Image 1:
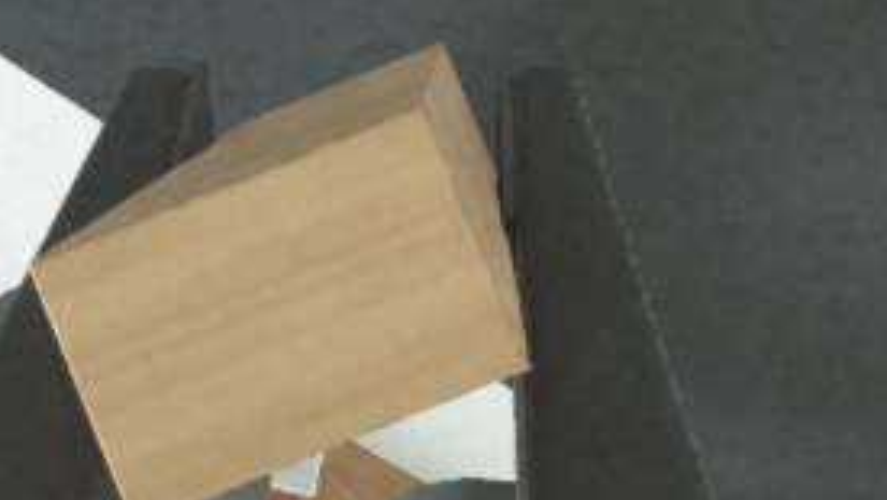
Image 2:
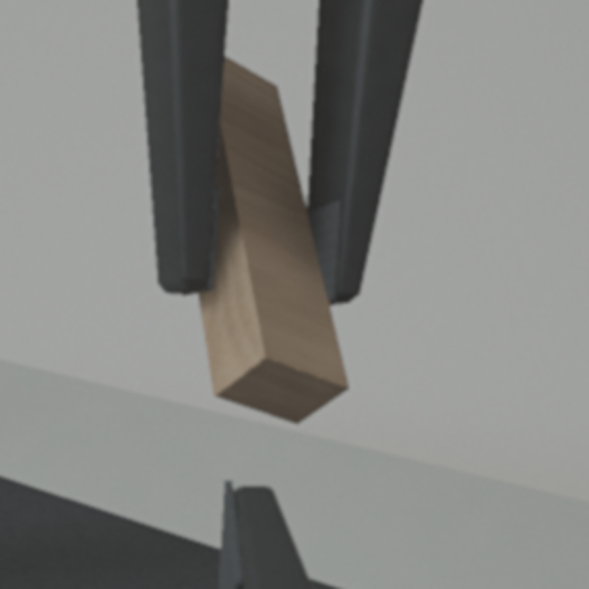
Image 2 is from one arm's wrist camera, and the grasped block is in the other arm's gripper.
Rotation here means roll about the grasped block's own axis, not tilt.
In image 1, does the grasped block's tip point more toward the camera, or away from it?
away

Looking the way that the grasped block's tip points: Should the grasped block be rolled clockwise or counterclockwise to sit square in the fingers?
clockwise
